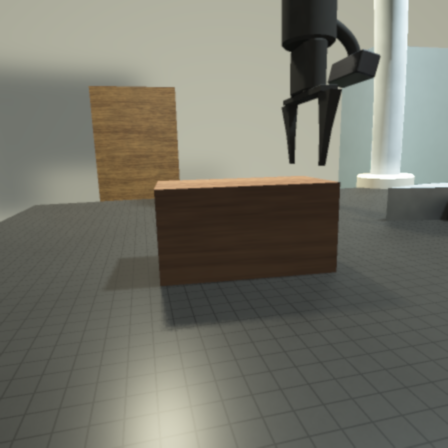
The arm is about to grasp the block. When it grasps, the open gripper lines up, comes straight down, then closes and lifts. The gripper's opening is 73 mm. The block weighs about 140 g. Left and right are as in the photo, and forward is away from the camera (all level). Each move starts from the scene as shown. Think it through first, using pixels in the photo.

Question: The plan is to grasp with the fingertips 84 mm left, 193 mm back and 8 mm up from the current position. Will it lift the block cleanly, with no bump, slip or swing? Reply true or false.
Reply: Open fingertips: (223, 164) and (253, 169)
Their height above the table: 57 mm
Way in: clear.
Between the pads: nothing. They close 8 mm short of it.
Answer: false

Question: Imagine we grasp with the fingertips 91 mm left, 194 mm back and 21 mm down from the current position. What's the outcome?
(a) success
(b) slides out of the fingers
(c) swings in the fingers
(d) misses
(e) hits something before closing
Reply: Open fingertips: (212, 209) and (237, 233)
Their height above the table: 28 mm
Way in: clear.
The fingers overlap it by 21 mm from their tips.
Width at the pads: 51 mm
Once gripped, the pads press on it head-on.
Weight: about 140 g
Center of mass: (241, 223), 11 mm horizontally from the middle of where it's gripped
The pads can hold that.
Answer: a

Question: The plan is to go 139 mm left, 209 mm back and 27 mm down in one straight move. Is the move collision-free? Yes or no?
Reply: Path of the gripper's tip: (305, 164) to (131, 238)
Height above the table: 49 mm to 21 mm
After 145 mm, a finger hits the block at (247, 178).
Answer: No

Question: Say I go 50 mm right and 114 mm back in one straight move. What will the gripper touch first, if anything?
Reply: Path of the gripper's tip: (305, 164) to (403, 168)
Height above the table: 49 mm to 49 mm
Nothing is in the way.
Answer: Nothing

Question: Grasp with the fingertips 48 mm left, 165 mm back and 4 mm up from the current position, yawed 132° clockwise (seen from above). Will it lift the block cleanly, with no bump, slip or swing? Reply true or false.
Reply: Open fingertips: (239, 169) and (349, 170)
Their height above the table: 52 mm
Way in: clear.
Between the pads: nothing. They close 4 mm short of it.
Answer: false

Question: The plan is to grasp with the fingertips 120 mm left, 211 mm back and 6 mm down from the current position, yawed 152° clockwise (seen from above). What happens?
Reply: Open fingertips: (133, 193) and (207, 205)
Their height above the table: 42 mm
Way in: clear.
The fingers overlap it by 6 mm from their tips.
They meet a corner or a slope.
That's too steep for friction to hold.
Answer: It slips out as the fingers close.

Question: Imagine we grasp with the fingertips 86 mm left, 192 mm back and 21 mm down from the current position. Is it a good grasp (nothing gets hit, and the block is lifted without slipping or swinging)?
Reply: Open fingertips: (220, 207) and (247, 231)
Their height above the table: 28 mm
Way in: clear.
The fingers overlap it by 20 mm from their tips.
Width at the pads: 51 mm
Once gripped, the pads press on it head-on.
Weight: about 140 g
Center of mass: (241, 223), 6 mm horizontally from the middle of where it's gripped
The pads can hold that.
Answer: Yes

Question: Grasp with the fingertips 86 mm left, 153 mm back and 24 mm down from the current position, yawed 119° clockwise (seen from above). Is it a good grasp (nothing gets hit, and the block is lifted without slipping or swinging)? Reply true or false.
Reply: Open fingertips: (182, 209) and (285, 212)
Their height above the table: 25 mm
Way in: a finger hits the block at (286, 177).
Answer: false
